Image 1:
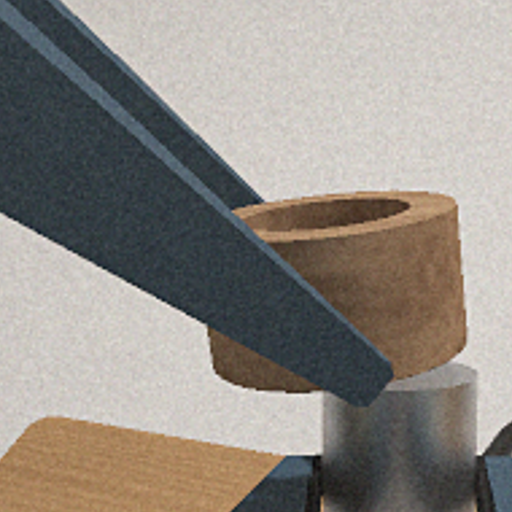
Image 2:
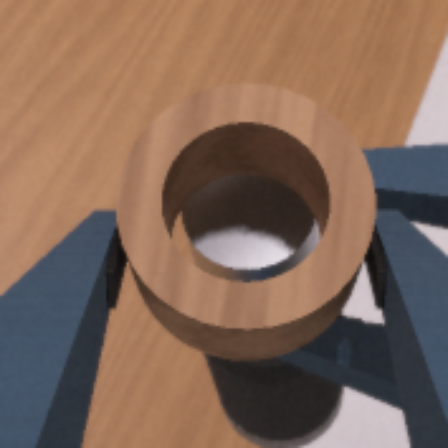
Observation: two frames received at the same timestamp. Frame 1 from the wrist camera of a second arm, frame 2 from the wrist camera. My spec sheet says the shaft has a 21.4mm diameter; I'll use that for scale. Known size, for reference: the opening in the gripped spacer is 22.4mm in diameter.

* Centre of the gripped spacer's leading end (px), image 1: (340, 350)
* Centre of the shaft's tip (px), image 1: (399, 372)
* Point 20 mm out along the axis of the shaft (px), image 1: (400, 225)
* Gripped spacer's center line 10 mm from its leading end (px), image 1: (332, 278)
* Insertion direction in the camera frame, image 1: [-0.01, 0.98, 0.21]
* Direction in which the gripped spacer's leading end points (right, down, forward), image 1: [0.09, 0.95, 0.31]
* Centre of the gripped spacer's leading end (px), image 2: (246, 244)
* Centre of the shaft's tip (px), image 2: (249, 205)
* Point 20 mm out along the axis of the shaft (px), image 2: (237, 139)
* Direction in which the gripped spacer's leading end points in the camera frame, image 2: [0.00, 0.44, 0.90]
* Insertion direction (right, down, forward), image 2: [0.08, 0.54, 0.84]
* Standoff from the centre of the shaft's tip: 0.32 cm
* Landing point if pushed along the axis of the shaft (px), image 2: (247, 252)
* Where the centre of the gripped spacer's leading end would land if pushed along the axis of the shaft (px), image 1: (341, 373)

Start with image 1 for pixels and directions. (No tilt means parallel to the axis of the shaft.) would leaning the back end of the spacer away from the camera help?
yes

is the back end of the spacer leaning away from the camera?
no

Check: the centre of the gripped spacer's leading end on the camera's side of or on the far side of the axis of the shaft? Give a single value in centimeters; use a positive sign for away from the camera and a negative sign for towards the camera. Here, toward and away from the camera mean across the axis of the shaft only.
-0.08

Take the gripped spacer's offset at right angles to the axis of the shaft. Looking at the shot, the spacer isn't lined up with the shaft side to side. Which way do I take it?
Right

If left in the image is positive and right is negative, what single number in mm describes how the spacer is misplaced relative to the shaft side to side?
+8.0 mm

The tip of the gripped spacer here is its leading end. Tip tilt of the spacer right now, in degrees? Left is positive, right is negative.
-6°

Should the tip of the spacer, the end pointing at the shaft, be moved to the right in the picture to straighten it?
No

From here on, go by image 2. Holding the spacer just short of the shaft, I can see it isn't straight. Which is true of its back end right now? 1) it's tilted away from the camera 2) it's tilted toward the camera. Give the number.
2

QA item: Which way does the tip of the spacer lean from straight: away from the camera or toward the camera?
The tip leans 7° away from the camera.
